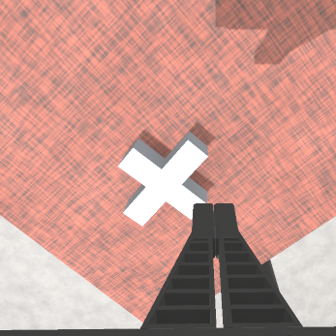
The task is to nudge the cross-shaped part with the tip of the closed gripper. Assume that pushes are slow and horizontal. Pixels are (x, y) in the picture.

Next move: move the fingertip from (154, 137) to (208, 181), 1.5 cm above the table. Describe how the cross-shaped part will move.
It slides, and turns clockwise by about 50° (seen from above).

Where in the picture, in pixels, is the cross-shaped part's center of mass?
(165, 179)

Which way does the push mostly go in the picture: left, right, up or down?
right
